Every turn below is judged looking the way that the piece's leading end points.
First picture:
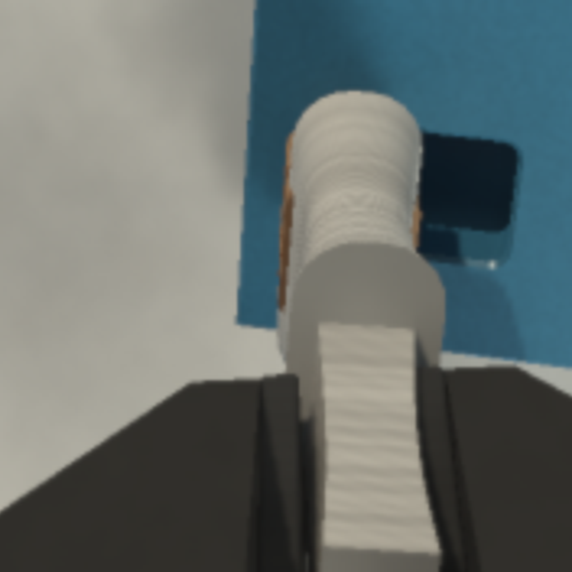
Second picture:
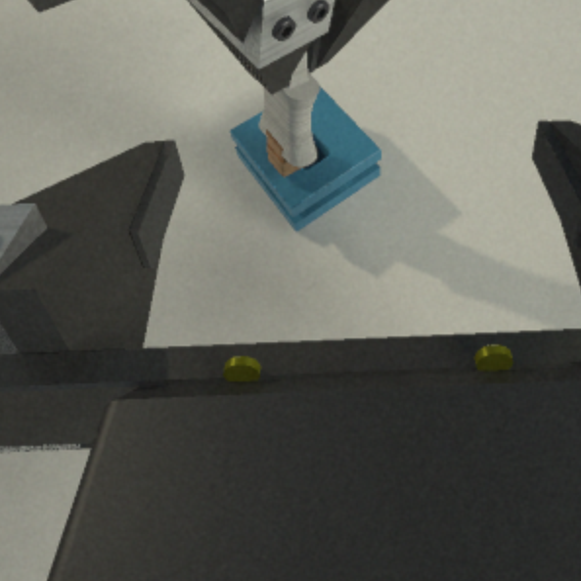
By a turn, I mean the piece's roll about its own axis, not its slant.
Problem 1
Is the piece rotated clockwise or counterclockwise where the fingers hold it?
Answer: Clockwise
